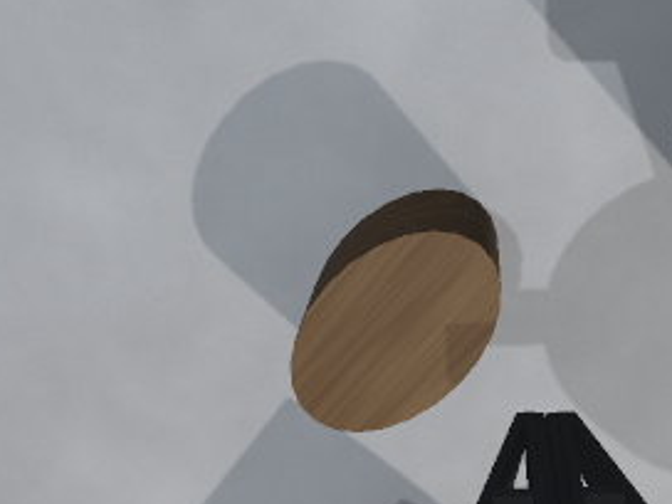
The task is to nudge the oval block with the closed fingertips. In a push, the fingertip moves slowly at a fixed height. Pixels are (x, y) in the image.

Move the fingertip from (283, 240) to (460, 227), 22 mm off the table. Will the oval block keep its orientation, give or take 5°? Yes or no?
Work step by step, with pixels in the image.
In the image, it goes mostly right.
The center of mass is at (398, 308). Projected to the push's height, it's at (396, 320).
The push's line passes above the center of mass.
Pushing right, above the center of mass, turns it clockwise.
Answer: No
